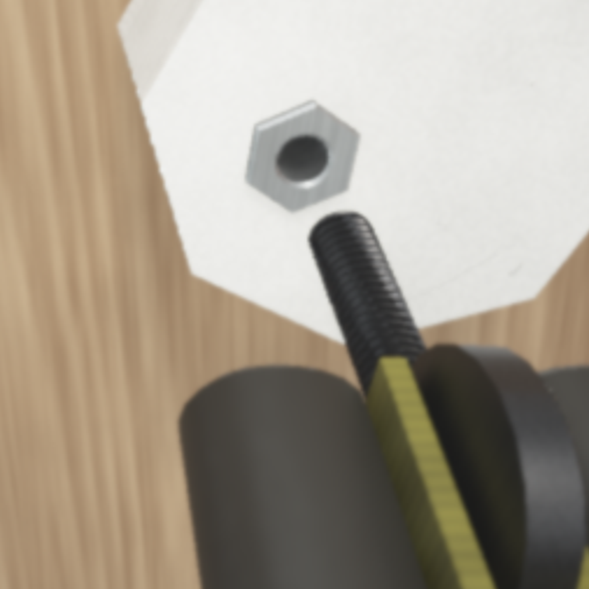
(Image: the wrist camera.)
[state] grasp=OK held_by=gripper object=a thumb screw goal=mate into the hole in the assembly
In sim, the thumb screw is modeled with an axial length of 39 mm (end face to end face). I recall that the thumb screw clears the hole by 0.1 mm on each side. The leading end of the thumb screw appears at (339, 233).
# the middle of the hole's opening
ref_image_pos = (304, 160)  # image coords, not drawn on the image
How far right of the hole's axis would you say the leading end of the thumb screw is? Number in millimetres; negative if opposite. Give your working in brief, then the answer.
Leading end at (339, 233), hole at (304, 160)
Gap along the axis ≈ 29.0 mm
Pushed straight in, it lands at (268, 122)
Its miss has a component of 39.6 px left
Scale that way ≈ 8.33 px/mm
Offset = 39.6 / 8.33 = 4.8 mm
=> -4.8
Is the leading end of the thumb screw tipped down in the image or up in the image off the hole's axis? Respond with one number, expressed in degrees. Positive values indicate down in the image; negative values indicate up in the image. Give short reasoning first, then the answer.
Leading end at (339, 233)
10 mm back along its center line: (370, 311)
If it were straight, that would be at (374, 289)
The difference has a component of 23.8 px down in the image
At about 10.59 px/mm, that's 23.8 / 10.59 = 2.2 mm
Its back end leans asin(2.2 / 10) = 13° that way, so its leading end points up in the image
=> -13
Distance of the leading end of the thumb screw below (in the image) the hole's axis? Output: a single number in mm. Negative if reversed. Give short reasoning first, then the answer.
Leading end at (339, 233), hole at (304, 160)
Gap along the axis ≈ 29.0 mm
Pushed straight in, it lands at (268, 122)
Its miss has a component of 38.9 px up in the image
Scale that way ≈ 7.78 px/mm
Offset = 38.9 / 7.78 = 5.0 mm
=> -5.0
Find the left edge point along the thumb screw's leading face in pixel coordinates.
(307, 233)
